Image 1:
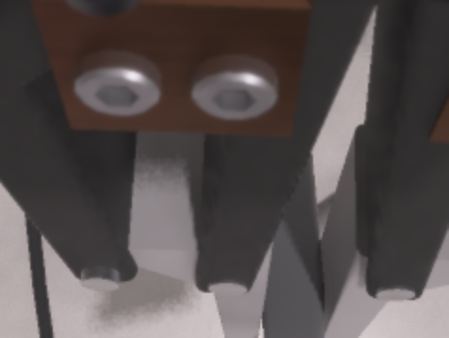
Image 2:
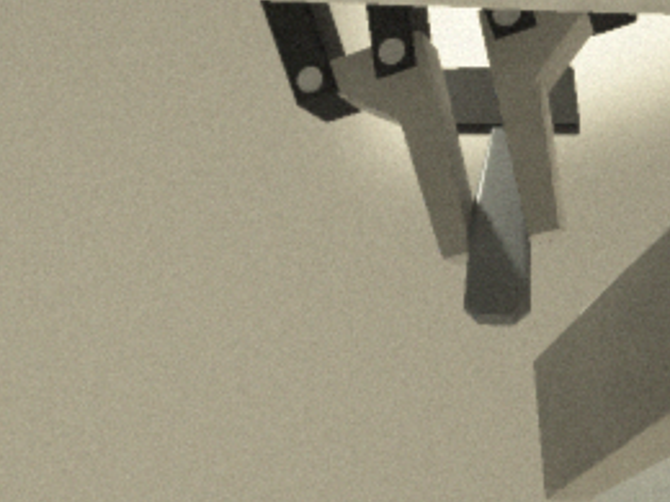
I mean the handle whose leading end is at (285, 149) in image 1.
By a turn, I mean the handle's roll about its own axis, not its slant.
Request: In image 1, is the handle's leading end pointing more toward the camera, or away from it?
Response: away

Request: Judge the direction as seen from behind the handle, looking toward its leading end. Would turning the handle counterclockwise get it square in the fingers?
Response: no
